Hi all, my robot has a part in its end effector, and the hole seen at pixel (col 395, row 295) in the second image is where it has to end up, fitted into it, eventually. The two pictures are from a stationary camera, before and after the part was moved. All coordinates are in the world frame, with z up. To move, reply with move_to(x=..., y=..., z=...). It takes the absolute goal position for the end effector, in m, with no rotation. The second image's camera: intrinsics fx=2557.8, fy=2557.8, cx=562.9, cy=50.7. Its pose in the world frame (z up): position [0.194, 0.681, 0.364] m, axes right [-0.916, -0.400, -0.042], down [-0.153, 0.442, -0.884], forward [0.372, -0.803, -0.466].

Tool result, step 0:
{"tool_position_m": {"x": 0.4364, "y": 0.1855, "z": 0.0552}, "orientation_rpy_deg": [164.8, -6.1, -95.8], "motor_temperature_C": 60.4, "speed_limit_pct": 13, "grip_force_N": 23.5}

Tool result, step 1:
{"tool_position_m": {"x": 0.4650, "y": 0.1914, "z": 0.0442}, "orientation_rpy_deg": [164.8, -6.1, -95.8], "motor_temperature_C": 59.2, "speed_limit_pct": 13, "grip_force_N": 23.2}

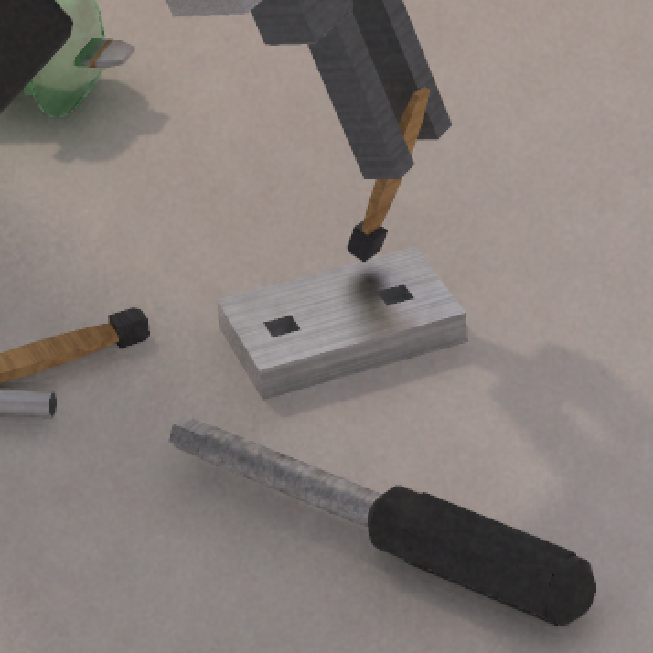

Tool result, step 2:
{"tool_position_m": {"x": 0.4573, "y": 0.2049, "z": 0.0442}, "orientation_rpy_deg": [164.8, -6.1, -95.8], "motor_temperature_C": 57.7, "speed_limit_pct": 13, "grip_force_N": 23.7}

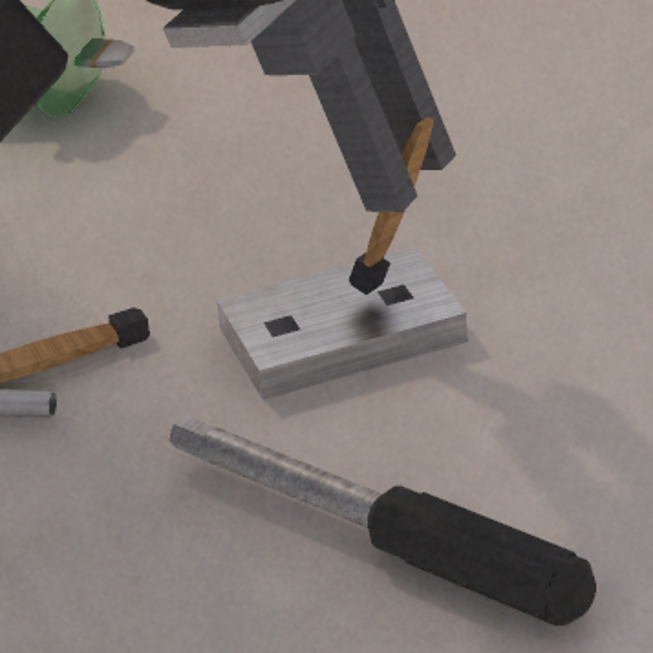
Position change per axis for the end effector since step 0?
{"x": 0.0209, "y": 0.0194, "z": -0.0110}
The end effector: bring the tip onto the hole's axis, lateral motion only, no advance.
move_to(x=0.4506, y=0.2009, z=0.0442)
